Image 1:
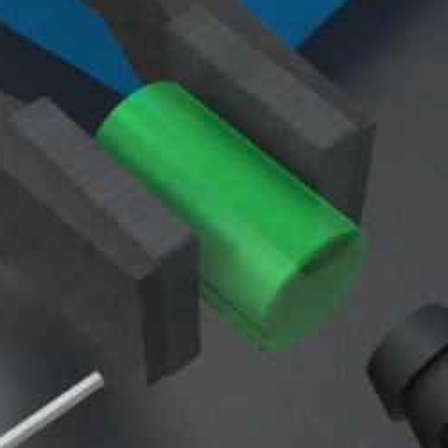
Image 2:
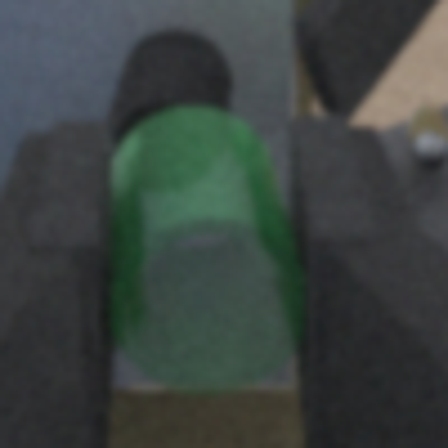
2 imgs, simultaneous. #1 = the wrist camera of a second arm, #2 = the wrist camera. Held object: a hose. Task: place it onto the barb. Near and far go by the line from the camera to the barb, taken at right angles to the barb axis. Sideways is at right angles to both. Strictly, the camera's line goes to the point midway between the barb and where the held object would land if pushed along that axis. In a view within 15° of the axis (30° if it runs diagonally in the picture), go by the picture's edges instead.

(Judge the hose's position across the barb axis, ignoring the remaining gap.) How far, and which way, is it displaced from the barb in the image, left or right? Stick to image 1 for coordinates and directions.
3.9 mm left

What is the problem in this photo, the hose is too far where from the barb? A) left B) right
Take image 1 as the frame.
A

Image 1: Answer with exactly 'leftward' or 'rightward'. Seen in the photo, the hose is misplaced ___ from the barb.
leftward

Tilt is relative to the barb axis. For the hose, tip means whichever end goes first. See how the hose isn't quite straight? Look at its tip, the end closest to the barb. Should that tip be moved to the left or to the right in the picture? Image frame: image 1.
Left

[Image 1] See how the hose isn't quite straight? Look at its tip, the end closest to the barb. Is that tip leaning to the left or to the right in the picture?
Right

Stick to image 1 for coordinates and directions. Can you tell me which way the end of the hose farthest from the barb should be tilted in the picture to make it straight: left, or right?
Right
